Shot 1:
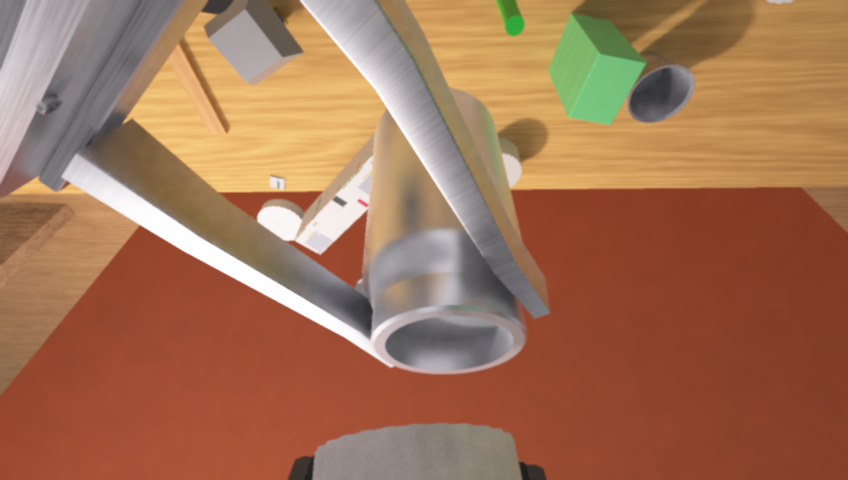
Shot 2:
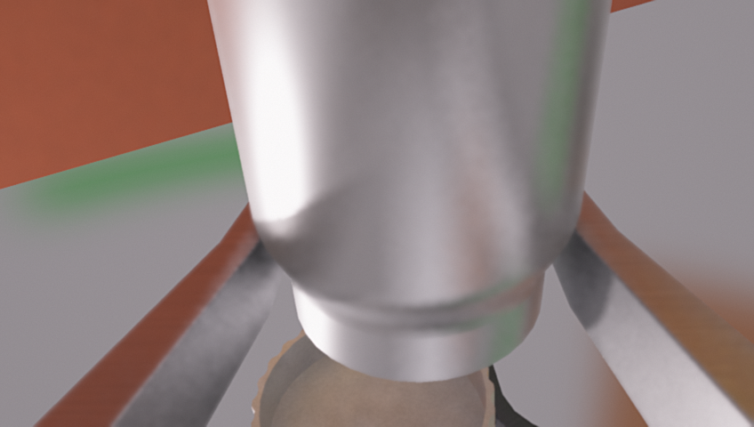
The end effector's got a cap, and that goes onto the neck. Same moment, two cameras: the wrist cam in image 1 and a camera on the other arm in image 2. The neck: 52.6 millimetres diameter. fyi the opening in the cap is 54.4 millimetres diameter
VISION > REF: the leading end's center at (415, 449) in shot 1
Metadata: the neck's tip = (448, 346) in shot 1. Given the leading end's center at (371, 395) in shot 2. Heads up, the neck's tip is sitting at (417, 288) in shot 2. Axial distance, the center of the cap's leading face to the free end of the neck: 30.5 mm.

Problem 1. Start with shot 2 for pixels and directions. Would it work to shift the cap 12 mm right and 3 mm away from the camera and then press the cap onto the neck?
No. Swing the cap's tail end 3° left and 2° towards the camera, pivoting on its leading end. Then make that move, and push it straight on.
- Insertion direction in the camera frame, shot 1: [0.00, -0.78, 0.63]
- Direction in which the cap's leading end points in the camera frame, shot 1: [-0.06, -0.78, 0.63]
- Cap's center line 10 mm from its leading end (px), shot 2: (375, 419)
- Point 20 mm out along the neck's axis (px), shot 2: (419, 351)
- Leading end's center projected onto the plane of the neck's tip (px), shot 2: (362, 303)
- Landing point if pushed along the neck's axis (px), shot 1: (414, 352)
